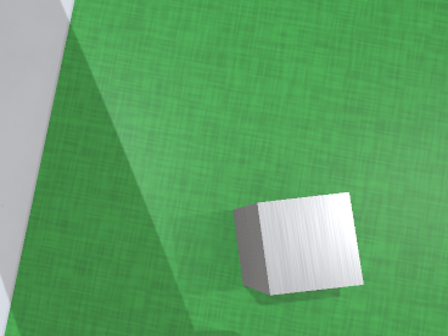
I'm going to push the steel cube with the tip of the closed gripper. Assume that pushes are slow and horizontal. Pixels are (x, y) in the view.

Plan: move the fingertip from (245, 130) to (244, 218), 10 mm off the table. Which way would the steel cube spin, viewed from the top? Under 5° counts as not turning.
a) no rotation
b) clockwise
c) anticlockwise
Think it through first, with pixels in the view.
In the view, it goes mostly down.
The center of mass is at (291, 242). Projected to the push's height, it's at (281, 242).
The push's line passes left of the center of mass.
Pushing down, left of the center of mass, turns it counterclockwise.
Answer: c
